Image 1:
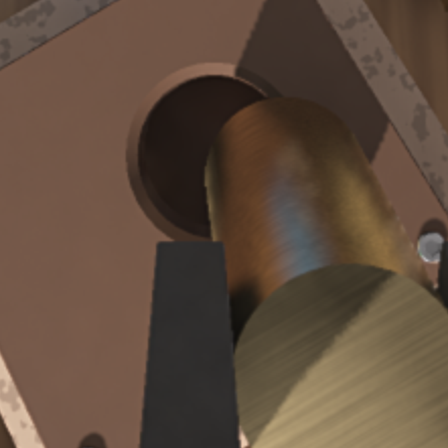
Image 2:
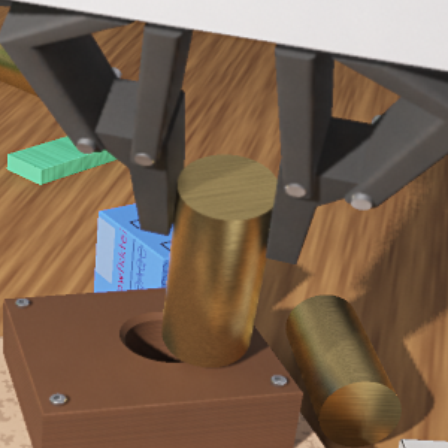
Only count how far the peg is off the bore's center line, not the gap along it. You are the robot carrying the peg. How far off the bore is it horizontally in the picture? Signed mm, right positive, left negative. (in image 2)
+11 mm

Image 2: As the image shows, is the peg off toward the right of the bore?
Yes

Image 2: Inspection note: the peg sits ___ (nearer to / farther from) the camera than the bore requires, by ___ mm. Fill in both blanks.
Nearer to, 5 mm

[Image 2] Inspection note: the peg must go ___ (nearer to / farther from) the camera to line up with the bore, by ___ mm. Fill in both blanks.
Farther from, 5 mm

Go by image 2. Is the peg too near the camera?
Yes

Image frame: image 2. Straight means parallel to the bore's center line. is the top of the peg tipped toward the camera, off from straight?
yes

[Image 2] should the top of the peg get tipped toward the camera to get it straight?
no

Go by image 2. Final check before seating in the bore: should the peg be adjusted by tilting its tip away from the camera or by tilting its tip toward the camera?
It should be adjusted by tilting its tip 17.5° toward the camera.
